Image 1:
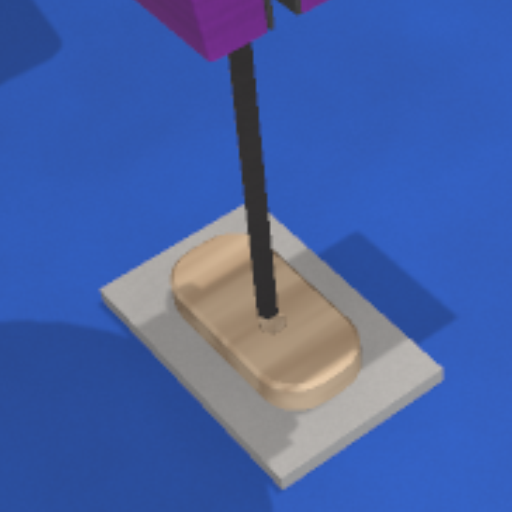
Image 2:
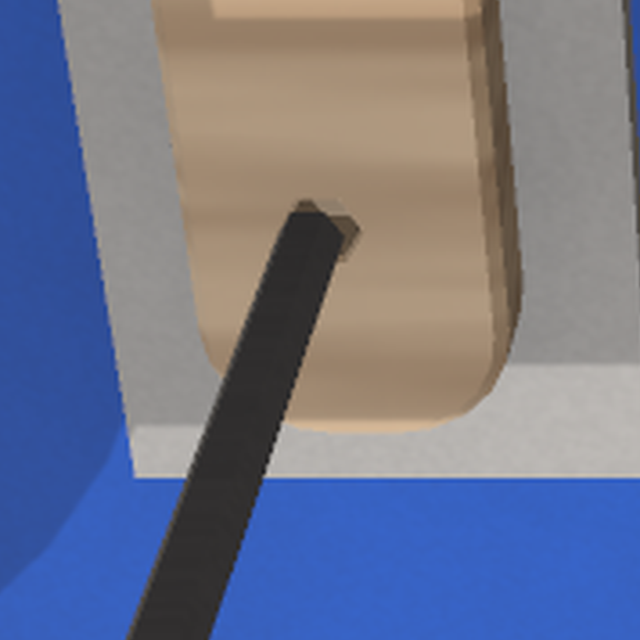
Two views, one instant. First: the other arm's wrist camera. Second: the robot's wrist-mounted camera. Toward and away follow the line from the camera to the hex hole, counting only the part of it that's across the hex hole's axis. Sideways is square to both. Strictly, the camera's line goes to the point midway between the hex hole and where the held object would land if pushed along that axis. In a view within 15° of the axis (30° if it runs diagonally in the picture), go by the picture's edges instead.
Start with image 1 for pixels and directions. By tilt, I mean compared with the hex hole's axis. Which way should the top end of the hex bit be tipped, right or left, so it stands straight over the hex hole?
It should be tipped left.

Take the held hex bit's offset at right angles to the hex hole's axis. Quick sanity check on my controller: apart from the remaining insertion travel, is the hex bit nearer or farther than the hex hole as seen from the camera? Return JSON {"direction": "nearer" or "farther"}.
{"direction": "farther"}

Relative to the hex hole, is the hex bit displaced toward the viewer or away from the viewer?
Away from the viewer

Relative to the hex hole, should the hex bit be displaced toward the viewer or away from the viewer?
Toward the viewer
